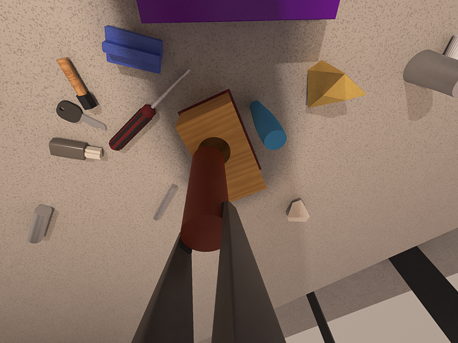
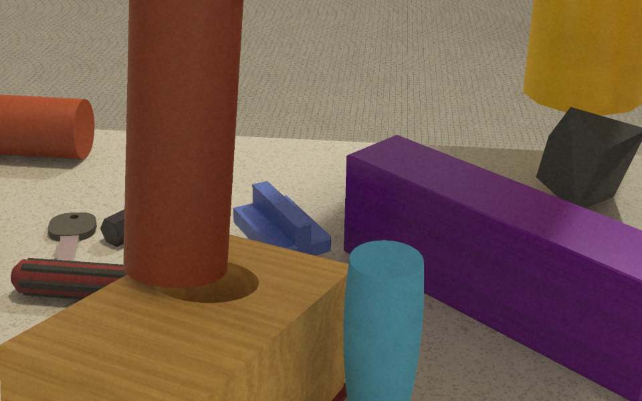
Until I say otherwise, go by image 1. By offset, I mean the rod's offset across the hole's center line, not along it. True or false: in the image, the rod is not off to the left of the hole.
False

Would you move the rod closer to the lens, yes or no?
Yes

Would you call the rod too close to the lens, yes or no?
No

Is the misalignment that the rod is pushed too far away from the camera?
Yes
